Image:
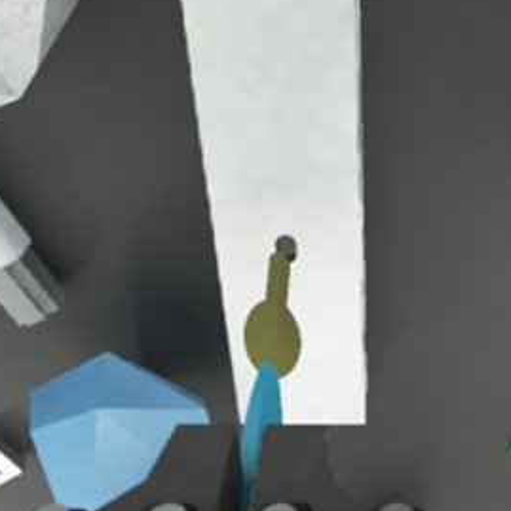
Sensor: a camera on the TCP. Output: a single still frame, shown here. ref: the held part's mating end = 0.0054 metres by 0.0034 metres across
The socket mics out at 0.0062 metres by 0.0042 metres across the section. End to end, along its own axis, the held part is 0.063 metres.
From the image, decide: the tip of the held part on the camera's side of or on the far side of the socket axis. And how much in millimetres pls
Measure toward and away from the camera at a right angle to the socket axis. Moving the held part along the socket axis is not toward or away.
Camera's side, 3.2 mm
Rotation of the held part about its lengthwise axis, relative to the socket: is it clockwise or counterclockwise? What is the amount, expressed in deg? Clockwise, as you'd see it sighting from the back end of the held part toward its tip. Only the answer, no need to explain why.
Counterclockwise, 23°
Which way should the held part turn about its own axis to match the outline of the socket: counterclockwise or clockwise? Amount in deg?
Clockwise, 23°
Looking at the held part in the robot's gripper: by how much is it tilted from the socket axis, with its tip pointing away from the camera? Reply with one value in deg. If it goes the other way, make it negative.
-16
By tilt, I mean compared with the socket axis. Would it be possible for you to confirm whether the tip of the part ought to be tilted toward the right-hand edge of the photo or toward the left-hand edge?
It ought to be tilted toward the right-hand edge.
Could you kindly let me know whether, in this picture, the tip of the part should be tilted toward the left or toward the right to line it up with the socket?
The tip should be tilted toward the right.
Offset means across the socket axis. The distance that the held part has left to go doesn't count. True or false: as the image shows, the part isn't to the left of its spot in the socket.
False
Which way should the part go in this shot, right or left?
It should go right.
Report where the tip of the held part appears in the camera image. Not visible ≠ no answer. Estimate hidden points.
(280,261)
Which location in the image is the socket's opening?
(286,249)
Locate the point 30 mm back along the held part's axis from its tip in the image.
(269,377)
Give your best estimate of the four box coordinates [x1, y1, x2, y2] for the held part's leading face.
[269, 251, 291, 270]
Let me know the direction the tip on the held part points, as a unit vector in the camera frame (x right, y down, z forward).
[-0.01, -0.81, 0.58]
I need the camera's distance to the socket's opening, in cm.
18.0 cm
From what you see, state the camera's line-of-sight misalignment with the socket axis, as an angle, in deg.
27°
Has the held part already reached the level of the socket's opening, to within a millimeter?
No
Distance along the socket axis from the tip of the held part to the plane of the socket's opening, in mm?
11.9 mm
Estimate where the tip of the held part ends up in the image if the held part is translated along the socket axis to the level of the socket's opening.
(285,235)
